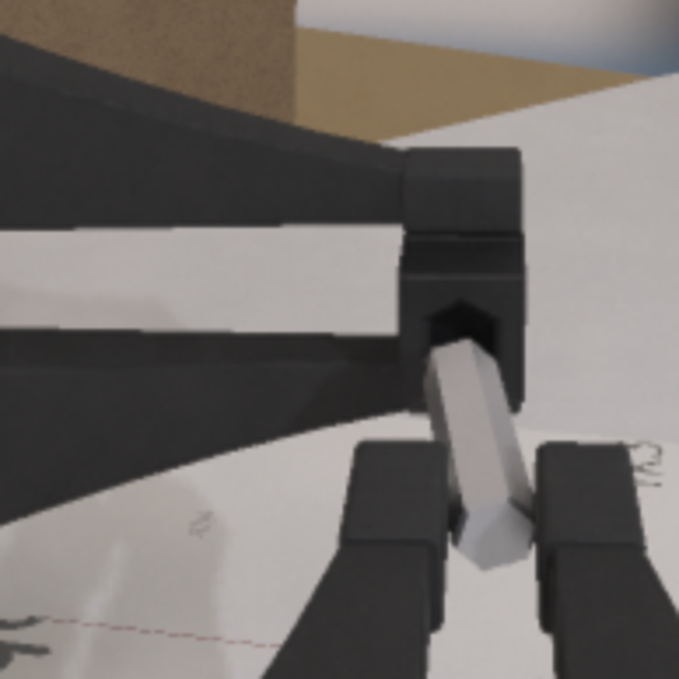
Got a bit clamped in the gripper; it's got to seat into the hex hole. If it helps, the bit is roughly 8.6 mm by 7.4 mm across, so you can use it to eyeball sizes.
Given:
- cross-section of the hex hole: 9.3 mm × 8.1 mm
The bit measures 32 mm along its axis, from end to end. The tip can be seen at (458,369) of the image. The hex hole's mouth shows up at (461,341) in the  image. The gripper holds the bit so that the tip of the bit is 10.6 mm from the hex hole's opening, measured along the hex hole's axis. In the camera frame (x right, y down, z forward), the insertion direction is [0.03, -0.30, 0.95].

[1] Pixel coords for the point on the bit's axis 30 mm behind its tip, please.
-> (493,524)

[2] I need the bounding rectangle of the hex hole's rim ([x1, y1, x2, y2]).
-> [428, 308, 494, 373]

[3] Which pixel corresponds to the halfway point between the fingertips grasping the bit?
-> (491,486)

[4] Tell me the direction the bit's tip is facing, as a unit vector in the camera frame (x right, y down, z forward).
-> [-0.10, -0.30, 0.95]

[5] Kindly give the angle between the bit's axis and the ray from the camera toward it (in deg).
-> 29°

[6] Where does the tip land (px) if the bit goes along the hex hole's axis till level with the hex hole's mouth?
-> (461,328)

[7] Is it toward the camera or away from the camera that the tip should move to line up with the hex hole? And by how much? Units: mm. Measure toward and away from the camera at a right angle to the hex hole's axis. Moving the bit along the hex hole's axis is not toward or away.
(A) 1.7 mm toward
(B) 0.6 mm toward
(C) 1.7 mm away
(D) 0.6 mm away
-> C

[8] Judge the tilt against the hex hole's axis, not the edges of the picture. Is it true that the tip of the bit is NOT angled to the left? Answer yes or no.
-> no

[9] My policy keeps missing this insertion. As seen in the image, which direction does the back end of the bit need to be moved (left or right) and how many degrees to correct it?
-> Left, 8 degrees

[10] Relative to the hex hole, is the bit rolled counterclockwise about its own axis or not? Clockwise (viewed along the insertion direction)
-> No

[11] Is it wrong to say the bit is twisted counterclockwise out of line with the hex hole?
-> Yes
